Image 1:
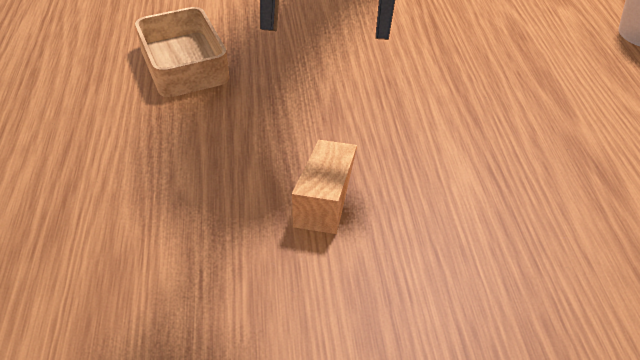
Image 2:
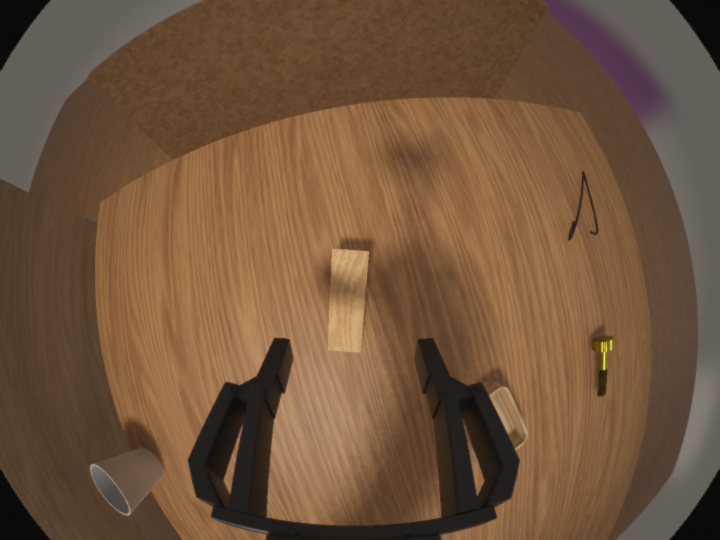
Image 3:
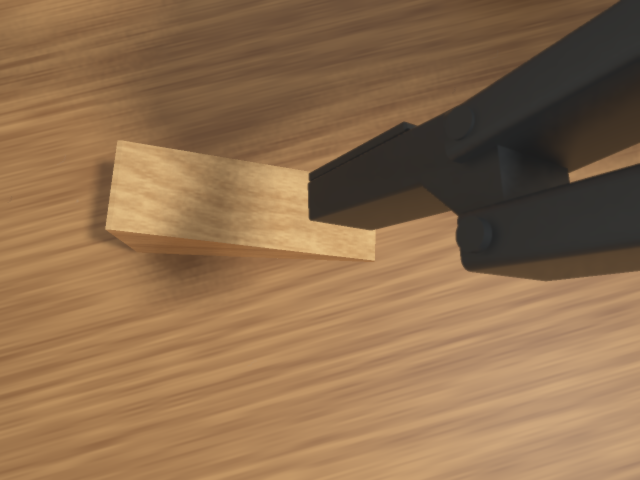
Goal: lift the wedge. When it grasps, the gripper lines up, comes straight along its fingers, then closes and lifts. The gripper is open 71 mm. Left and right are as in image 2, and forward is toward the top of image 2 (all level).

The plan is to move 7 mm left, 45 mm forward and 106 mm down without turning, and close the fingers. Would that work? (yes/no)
yes

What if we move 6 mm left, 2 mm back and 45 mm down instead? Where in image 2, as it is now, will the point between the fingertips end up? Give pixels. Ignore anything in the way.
[345, 342]

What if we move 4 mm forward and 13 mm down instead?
[353, 340]
